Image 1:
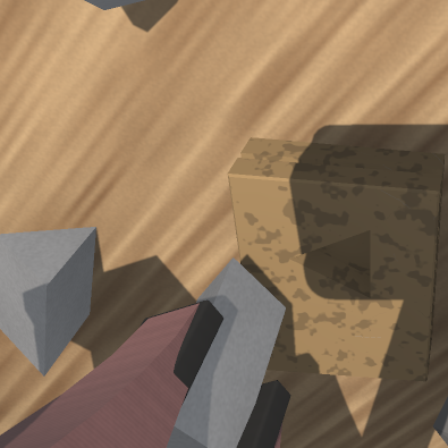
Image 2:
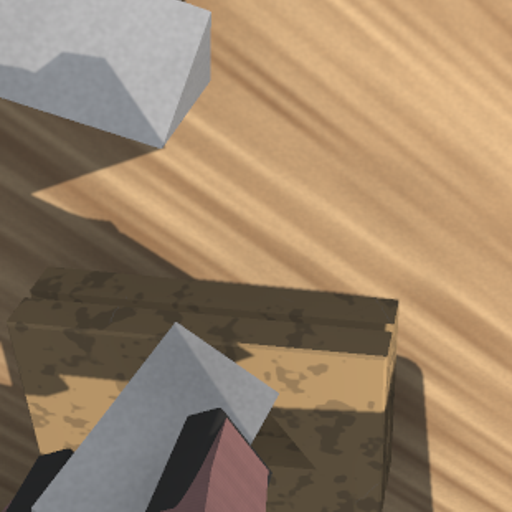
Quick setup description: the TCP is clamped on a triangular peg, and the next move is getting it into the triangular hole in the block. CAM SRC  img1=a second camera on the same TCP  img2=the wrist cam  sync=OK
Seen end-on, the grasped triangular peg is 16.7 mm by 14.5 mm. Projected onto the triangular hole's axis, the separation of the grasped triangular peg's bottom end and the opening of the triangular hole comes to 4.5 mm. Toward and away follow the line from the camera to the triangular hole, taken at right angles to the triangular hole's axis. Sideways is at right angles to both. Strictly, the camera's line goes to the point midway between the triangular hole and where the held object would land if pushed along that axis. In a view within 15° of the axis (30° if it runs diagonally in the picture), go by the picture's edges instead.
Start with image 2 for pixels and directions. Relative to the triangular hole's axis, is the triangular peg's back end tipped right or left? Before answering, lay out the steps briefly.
Tip at (211, 375)
10 mm back along its center line: (172, 434)
If it were straight, that would be at (185, 436)
The difference has a component of 12.9 px left
At about 8.24 px/mm, that's 12.9 / 8.24 = 1.6 mm
Its back end leans asin(1.6 / 10) = 9° that way, so its tip points right
Answer: Left
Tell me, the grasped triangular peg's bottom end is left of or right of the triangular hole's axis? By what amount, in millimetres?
9.3 mm left
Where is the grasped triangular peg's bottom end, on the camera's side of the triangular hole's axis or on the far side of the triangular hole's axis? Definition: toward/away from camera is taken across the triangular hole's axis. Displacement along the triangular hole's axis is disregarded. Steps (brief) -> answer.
Image 2: tip at (211, 375), triangular hole at (257, 442)
Image 1: tip at (239, 288), triangular hole at (343, 263)
Let g be the gap along the axis, d the offset away from image 2's camera, and s the offset to the right in image 2
s ≈ -9.3 mm
In image 2 it looks -6.6 mm out along the axis: 0.8 g + 0.6 d + 0.02 s = -6.6
In image 1 it looks -17.1 mm across the axis (right is positive): 1.0 d + 0.06 s = -17.1
Solving: g = 4.4 mm, d = -16.5 mm
Answer: Camera's side
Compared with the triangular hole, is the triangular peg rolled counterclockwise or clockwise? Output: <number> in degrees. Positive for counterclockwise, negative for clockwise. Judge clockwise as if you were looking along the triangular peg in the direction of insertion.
27
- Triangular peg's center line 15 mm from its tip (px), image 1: (209, 365)
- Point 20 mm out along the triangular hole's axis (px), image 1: (316, 350)
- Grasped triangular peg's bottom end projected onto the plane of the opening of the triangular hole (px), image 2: (222, 350)
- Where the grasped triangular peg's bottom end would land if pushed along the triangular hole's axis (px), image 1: (247, 271)
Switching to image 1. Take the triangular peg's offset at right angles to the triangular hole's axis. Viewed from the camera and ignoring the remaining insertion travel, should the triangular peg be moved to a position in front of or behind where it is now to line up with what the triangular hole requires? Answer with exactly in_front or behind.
in_front
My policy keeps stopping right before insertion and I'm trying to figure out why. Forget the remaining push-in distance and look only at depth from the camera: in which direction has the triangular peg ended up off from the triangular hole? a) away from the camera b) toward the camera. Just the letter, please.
a
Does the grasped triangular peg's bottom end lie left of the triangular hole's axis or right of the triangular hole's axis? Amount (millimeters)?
16.3 mm left
